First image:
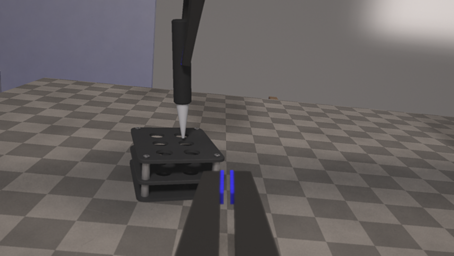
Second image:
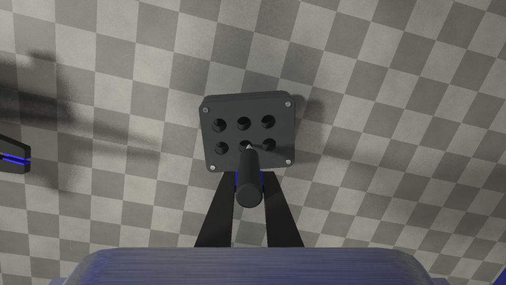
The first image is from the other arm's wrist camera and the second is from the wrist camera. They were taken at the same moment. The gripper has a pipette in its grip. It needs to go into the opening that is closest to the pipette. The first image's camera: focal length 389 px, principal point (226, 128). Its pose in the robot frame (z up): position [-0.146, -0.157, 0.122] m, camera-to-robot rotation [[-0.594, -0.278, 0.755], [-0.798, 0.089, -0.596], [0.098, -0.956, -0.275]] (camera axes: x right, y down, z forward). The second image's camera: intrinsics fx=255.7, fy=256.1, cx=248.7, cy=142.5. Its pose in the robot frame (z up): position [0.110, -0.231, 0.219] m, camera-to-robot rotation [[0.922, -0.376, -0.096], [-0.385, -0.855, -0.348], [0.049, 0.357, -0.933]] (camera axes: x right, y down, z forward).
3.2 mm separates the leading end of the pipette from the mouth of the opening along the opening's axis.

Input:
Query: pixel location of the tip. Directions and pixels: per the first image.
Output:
(183, 137)
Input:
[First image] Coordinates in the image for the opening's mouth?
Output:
(186, 143)
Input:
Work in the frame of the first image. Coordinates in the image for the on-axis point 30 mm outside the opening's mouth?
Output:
(189, 103)
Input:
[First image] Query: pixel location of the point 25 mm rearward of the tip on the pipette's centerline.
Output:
(182, 105)
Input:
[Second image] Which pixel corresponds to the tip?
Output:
(249, 145)
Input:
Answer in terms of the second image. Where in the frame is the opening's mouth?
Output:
(245, 146)
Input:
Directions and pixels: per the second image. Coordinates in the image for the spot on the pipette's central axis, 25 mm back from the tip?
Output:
(249, 155)
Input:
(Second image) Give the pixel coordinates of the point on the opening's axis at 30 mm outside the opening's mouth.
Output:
(247, 162)
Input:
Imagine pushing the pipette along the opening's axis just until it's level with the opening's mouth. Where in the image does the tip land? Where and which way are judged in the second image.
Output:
(249, 144)
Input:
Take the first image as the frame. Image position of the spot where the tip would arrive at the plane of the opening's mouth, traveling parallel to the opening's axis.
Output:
(182, 141)
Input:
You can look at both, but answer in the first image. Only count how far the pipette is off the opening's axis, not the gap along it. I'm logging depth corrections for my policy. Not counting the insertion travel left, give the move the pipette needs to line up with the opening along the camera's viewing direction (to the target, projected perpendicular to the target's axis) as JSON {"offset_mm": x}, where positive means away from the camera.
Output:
{"offset_mm": -2.4}
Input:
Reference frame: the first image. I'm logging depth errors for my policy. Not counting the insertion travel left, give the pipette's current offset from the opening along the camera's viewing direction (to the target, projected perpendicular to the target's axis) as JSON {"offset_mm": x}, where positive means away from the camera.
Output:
{"offset_mm": 2.4}
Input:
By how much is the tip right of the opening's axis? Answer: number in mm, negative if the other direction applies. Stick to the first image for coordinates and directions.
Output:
-2.6
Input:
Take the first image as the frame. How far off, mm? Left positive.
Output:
2.6 mm
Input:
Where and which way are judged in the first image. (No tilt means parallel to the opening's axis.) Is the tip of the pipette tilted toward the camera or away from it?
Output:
away
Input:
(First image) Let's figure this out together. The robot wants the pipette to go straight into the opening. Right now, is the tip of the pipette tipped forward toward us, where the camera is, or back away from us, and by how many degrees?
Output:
Back away from us, 3.6 degrees.
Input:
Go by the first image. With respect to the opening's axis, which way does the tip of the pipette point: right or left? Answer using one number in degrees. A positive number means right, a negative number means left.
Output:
4.7
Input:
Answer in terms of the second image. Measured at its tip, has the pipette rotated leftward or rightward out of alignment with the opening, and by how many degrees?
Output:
Rightward, 2.2°
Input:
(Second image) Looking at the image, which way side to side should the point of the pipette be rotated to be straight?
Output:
Left
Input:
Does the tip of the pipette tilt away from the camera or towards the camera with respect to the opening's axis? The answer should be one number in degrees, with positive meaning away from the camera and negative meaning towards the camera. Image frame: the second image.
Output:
5.5
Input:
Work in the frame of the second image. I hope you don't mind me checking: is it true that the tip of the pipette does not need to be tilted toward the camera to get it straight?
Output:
No
